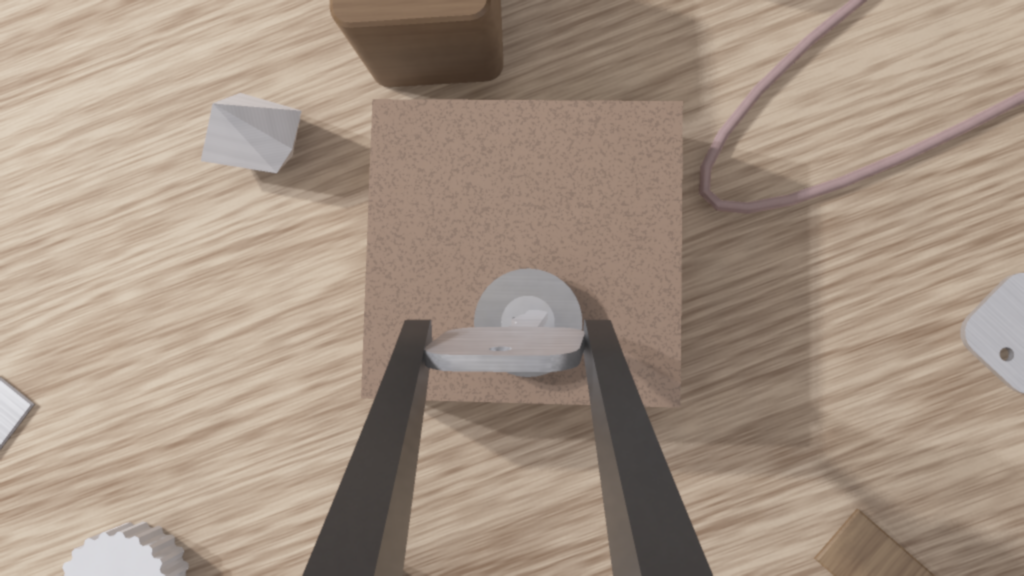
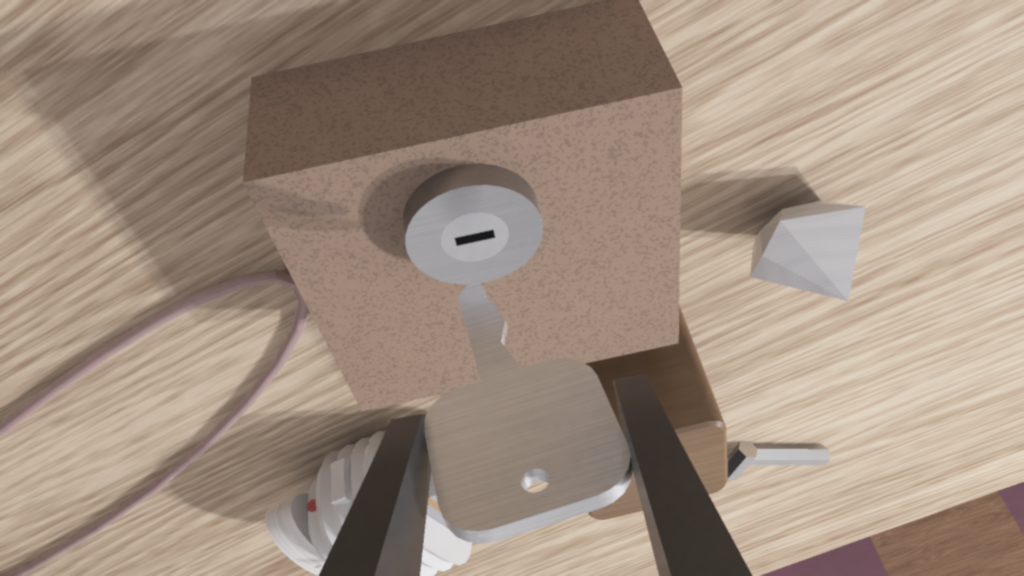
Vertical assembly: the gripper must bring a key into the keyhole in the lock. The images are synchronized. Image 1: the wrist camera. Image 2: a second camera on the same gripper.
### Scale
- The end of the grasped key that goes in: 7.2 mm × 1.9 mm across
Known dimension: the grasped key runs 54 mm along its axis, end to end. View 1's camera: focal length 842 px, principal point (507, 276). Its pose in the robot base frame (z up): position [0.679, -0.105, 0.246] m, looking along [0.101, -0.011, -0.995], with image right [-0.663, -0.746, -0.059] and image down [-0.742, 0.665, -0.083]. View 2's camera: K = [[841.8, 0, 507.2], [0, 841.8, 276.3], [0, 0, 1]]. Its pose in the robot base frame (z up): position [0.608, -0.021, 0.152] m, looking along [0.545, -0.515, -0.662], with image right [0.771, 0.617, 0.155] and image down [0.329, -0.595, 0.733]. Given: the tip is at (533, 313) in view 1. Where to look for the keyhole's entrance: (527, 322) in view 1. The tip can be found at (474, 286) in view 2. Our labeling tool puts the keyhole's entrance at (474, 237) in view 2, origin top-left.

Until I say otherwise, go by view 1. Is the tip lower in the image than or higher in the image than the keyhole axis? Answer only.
Higher
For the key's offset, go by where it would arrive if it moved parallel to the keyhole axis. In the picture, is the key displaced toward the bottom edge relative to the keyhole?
No
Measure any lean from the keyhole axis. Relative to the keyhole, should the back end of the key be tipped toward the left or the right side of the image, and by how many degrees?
Toward the right side, 5 degrees
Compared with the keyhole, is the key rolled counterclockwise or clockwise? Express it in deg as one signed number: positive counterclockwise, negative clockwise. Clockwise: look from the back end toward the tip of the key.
2
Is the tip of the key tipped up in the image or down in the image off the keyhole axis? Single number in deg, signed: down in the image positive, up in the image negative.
-11
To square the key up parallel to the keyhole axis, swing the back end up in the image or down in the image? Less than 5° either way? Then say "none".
Up
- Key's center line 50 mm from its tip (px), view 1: (499, 358)
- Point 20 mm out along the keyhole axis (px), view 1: (524, 319)
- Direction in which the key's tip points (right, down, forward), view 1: [0.15, -0.11, 0.98]
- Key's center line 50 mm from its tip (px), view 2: (540, 496)
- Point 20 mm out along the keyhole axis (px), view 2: (489, 317)
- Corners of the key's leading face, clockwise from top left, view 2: (468, 283), (479, 280), (481, 288), (470, 291)
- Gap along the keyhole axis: 11 mm
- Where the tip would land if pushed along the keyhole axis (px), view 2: (467, 245)
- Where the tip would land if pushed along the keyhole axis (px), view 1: (535, 315)
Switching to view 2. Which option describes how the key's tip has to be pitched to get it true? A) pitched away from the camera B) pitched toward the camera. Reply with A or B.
B
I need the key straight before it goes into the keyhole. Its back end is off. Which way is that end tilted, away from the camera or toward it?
Toward the camera.
